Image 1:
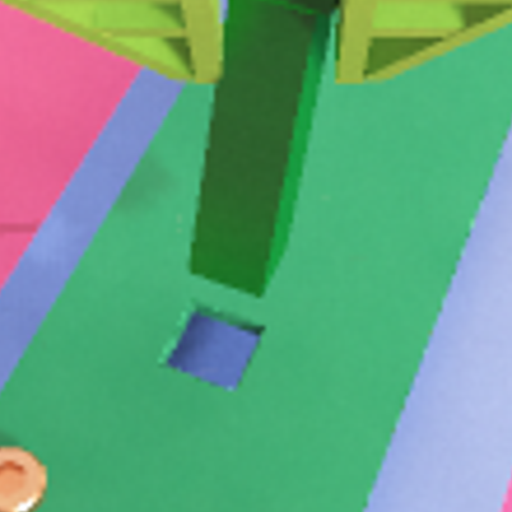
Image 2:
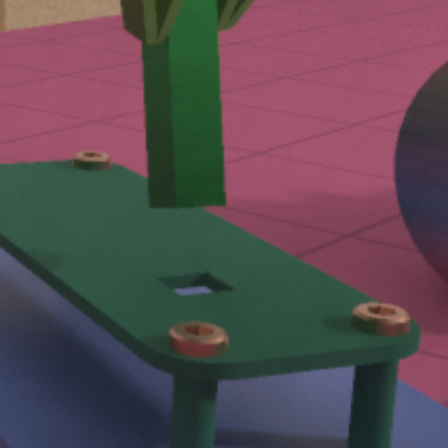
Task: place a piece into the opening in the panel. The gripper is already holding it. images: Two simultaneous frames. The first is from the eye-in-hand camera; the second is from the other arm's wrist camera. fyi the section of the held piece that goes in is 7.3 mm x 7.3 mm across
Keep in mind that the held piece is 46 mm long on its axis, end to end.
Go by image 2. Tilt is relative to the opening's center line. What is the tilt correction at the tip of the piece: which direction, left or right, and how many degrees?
Left, 6°
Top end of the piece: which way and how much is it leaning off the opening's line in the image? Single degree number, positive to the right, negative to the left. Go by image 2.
-6°
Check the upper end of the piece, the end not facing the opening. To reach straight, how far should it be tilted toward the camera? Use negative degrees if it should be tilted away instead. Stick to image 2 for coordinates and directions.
12°
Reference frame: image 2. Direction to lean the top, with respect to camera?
Toward the camera.
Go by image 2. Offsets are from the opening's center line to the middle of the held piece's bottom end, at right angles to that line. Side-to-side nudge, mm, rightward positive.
1.5 mm
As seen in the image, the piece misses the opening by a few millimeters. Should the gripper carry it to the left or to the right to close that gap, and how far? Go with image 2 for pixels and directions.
To the right, 1.5 mm
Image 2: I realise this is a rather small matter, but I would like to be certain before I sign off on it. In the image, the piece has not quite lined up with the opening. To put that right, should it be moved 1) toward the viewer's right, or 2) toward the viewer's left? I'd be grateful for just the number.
1
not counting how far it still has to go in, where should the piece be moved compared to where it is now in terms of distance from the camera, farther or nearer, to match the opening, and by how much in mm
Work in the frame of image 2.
nearer, 3.9 mm
